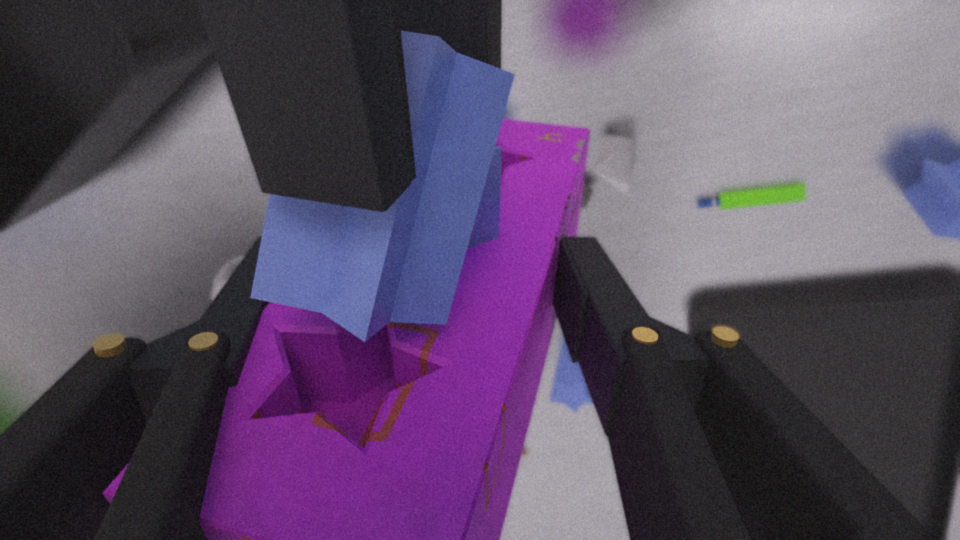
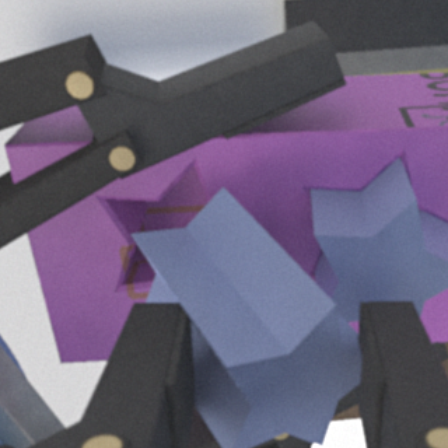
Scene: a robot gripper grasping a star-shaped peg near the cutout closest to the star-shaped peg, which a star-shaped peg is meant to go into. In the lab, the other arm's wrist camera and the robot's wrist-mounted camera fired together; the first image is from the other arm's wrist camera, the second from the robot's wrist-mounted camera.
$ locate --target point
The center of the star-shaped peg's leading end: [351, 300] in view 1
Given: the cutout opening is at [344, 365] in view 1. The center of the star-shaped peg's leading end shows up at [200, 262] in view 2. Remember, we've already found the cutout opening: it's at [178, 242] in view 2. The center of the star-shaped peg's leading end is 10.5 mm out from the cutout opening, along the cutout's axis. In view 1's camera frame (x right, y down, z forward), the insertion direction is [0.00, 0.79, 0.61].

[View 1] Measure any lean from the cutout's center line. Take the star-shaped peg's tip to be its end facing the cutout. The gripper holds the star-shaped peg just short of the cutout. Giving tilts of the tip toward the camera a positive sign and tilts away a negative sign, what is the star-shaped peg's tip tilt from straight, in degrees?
+18.6°

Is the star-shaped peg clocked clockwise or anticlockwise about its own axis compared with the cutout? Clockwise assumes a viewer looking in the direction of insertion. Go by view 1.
clockwise

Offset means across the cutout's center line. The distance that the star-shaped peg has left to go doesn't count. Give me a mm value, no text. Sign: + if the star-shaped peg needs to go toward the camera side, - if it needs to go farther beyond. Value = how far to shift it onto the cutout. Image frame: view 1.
4.6

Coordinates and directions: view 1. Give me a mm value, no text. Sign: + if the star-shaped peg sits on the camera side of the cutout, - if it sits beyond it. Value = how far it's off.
-4.6

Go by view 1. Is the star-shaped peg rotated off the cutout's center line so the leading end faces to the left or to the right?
left

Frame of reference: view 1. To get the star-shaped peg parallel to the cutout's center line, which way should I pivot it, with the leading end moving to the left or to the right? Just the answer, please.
right
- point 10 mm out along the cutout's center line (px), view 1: [335, 324]
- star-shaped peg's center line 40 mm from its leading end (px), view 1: [405, 64]
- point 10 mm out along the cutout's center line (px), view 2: [173, 262]
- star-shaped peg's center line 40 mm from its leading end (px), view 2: [293, 378]
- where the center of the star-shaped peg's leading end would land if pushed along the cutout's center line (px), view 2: [204, 241]
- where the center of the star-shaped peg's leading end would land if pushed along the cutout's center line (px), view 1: [358, 344]
